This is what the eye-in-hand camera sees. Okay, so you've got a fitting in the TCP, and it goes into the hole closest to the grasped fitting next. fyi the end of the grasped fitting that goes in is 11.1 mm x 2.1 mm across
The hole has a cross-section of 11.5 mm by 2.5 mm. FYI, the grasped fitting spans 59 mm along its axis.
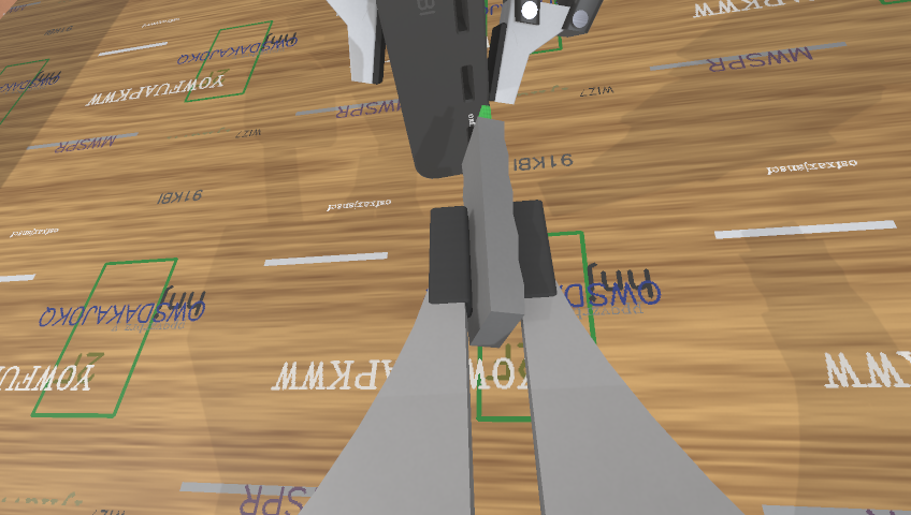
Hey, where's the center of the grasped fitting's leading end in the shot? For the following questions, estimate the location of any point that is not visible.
(480, 122)
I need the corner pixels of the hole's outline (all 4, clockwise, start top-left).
(462, 67), (470, 66), (473, 99), (465, 101)
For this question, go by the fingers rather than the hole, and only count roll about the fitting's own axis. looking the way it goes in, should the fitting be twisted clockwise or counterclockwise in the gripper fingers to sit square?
counterclockwise
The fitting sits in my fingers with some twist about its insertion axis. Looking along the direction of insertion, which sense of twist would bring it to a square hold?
Counterclockwise
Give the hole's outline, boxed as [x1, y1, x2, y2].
[462, 66, 473, 101]
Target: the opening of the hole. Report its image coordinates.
(467, 84)
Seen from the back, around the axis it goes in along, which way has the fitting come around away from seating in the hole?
Clockwise
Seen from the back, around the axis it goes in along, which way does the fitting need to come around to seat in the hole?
Counterclockwise
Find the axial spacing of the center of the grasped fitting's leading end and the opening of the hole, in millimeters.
25.3
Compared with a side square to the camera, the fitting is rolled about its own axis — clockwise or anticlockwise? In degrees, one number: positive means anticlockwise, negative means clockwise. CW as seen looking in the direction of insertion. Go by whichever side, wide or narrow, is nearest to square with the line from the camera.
-19.0
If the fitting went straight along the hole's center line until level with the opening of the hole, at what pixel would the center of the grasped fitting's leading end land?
(464, 67)
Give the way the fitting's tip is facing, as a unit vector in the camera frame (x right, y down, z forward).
[-0.02, -0.82, 0.57]
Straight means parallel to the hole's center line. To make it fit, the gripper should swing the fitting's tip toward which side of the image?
Left
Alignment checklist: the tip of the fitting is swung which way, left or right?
right
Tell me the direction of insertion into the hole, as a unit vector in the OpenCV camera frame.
[-0.15, -0.80, 0.58]
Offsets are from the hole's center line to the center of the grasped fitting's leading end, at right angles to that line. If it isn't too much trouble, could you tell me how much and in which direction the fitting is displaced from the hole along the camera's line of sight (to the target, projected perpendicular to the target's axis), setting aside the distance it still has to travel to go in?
5.8 mm toward the camera
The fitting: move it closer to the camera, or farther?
Farther
